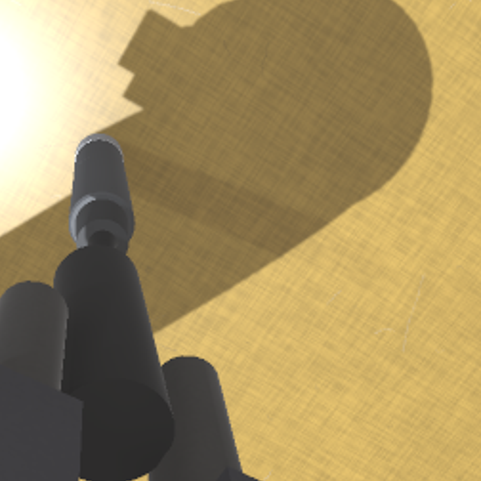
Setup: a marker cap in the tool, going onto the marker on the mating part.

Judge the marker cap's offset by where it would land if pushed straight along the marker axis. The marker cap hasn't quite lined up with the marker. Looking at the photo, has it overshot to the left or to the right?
It has overshot to the left.
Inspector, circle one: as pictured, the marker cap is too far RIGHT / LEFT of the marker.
Left
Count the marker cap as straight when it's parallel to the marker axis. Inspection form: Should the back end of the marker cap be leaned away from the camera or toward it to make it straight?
The back end should be leaned 3° toward the camera.
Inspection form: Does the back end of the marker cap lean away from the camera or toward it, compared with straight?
The back end leans 3° away from the camera.
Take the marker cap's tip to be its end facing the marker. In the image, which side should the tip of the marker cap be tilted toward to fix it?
Right
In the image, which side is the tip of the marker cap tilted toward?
Left
